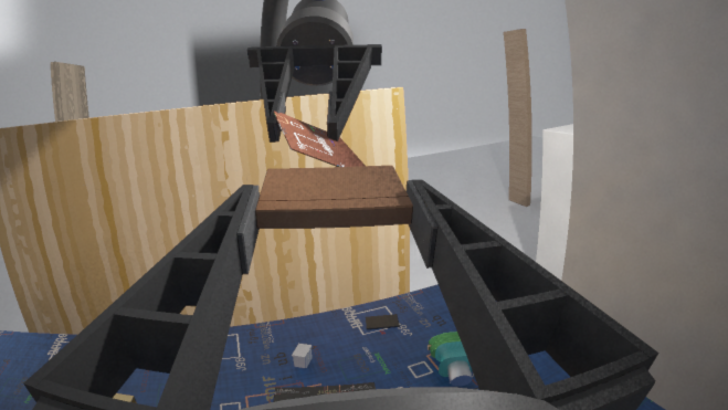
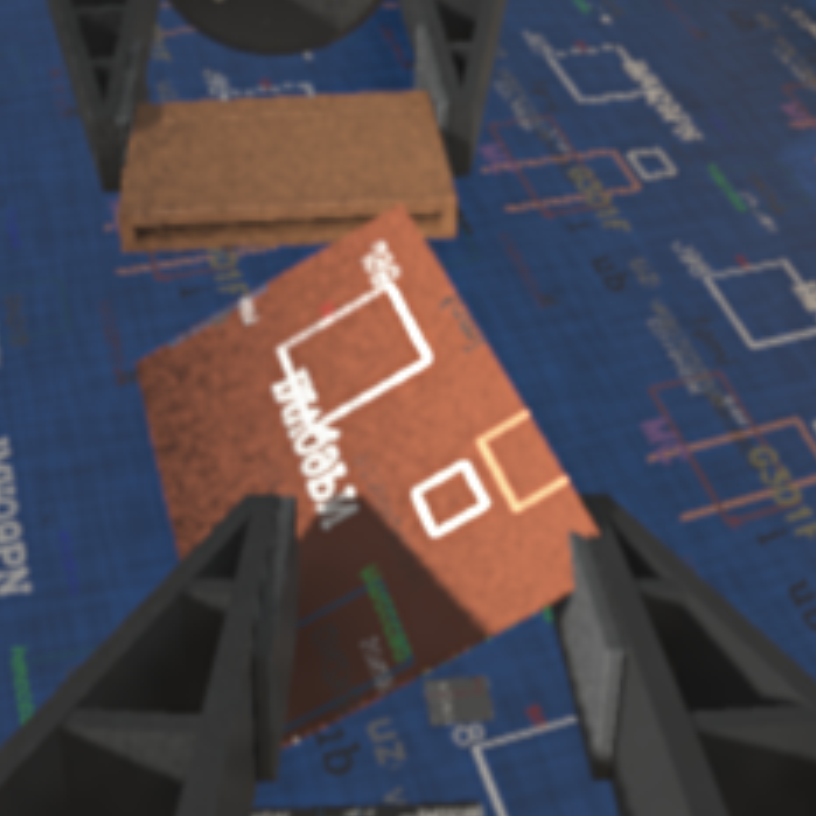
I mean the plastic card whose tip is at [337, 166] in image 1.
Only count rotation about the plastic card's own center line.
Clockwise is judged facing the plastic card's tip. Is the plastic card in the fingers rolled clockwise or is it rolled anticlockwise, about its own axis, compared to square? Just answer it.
Clockwise

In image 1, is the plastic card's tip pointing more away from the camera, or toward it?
Toward

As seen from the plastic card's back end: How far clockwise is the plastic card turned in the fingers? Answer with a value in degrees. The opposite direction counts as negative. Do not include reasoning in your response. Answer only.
-27

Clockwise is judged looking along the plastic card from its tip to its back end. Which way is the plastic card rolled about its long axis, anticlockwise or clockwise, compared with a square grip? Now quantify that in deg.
Clockwise, 27 degrees
